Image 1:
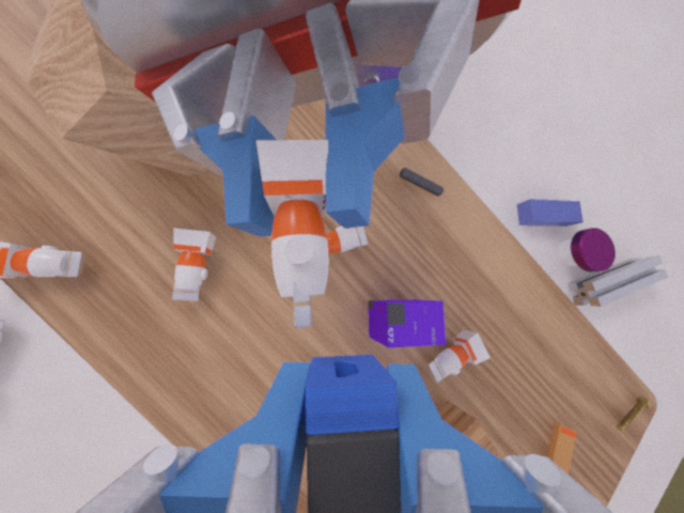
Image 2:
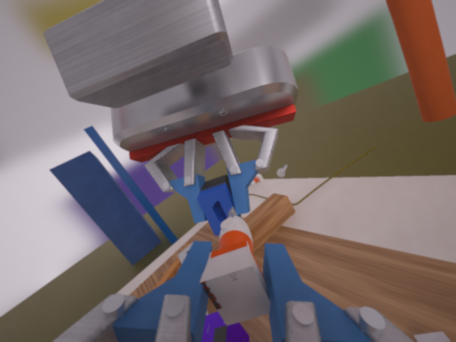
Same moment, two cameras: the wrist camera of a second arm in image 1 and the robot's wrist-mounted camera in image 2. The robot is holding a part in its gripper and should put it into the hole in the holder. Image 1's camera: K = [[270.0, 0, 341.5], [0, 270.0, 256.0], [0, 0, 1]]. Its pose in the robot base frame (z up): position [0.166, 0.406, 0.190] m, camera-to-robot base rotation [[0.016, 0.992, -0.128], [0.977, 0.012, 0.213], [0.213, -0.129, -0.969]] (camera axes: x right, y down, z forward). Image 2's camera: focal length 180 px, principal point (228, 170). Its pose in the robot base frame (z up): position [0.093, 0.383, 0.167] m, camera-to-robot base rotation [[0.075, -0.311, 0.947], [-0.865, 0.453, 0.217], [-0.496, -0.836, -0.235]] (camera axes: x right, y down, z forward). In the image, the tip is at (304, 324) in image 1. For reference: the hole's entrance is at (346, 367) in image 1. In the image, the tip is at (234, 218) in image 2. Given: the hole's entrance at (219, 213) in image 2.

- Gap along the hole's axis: 10.4 mm
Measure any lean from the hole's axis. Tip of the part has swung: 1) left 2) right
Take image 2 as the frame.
1
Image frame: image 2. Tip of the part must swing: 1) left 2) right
2
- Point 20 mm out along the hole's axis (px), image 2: (216, 237)
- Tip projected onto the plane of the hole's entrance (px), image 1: (305, 370)
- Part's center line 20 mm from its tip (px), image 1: (300, 242)
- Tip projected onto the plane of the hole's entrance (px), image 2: (235, 207)
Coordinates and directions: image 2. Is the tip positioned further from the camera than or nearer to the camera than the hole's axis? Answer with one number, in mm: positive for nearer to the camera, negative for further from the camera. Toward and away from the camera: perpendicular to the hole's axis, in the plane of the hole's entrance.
5.0
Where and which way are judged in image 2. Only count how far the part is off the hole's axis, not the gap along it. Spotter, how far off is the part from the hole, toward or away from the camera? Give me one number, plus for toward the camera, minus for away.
+5.0 mm
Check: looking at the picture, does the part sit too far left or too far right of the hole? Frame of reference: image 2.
Too far right
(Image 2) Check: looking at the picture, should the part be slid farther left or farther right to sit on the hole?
Farther left
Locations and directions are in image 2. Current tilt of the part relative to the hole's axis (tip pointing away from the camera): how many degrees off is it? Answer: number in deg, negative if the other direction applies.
1
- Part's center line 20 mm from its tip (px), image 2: (236, 245)
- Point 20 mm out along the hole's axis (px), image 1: (343, 283)
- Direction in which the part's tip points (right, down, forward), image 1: [0.08, 0.98, -0.16]
